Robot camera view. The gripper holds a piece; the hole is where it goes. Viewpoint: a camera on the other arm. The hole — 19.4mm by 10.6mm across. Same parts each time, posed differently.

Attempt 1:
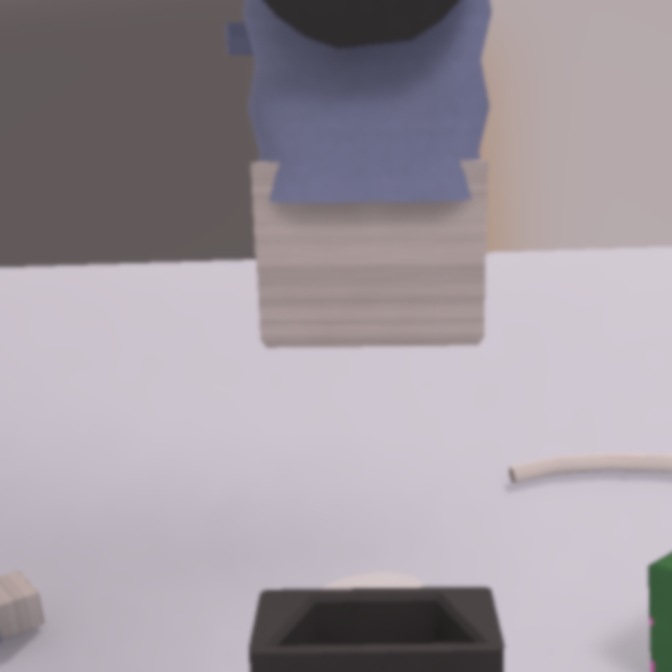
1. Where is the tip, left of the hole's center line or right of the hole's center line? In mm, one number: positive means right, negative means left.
0.0

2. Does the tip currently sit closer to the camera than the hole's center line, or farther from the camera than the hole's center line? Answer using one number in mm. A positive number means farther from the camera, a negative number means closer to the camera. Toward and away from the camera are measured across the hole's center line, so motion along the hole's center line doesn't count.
0.0

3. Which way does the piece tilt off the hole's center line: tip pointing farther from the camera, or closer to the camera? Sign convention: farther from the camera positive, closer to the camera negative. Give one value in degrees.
0

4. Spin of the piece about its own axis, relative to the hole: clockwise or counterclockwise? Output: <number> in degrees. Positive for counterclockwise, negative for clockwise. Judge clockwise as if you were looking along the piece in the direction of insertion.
0
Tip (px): [372, 335]
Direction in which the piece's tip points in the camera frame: [0.01, 0.92, 0.39]

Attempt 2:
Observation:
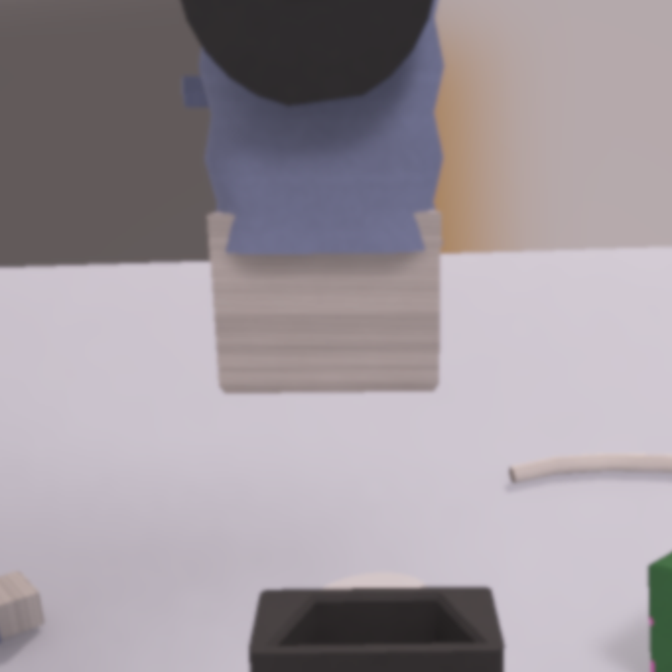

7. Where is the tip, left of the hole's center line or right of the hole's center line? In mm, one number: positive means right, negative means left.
-3.8

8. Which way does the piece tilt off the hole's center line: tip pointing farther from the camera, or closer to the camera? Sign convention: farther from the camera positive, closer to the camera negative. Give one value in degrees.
+1

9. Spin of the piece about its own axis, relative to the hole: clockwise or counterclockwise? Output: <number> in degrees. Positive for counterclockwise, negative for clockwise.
0
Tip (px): [331, 378]
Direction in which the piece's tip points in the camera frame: [0.01, 0.92, 0.40]
